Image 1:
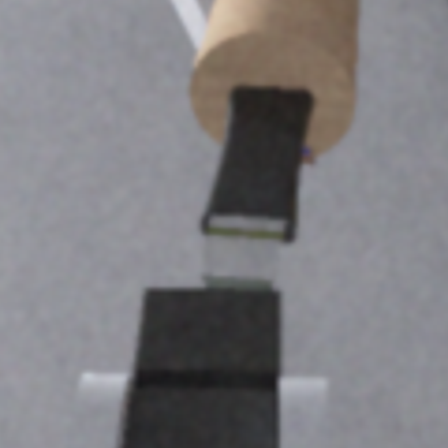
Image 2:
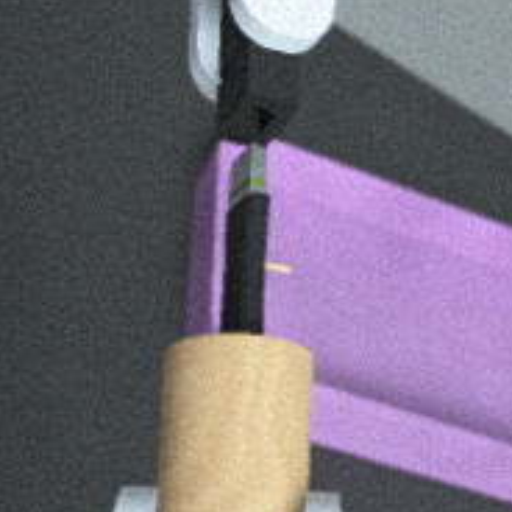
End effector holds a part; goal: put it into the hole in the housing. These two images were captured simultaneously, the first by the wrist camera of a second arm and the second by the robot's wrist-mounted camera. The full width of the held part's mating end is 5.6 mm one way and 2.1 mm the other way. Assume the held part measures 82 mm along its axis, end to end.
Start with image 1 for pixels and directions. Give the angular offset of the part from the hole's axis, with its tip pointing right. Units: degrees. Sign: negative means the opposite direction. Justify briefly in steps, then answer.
Tip at (237, 288)
30 mm back along its center line: (283, 31)
If it were straight, that would be at (252, 29)
The difference has a component of 31.3 px right
At about 10.88 px/mm, that's 31.3 / 10.88 = 2.9 mm
Its back end leans asin(2.9 / 30) = 6° that way, so its tip points left
Answer: -6

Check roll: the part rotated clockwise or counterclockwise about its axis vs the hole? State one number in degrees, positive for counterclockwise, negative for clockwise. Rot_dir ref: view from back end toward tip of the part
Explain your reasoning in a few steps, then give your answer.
Across its tip, its midline runs from (199, 285) to (275, 290)
Matched to the hole, that would run from (199, 284) to (275, 291)
So it's rolled about 2° clockwise
Answer: -2
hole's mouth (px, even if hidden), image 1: (213, 320)
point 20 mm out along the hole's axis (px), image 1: (228, 125)
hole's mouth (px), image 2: (256, 123)
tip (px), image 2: (250, 154)
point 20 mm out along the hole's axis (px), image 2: (253, 306)
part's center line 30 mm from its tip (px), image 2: (233, 468)
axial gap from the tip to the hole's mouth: 2.9 mm
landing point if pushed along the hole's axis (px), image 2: (250, 130)
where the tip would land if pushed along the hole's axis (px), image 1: (235, 321)

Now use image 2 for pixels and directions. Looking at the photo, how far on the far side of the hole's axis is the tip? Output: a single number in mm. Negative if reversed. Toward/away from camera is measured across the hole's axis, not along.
1.4

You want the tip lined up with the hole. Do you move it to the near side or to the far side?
near side

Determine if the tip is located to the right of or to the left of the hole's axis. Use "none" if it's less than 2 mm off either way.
none
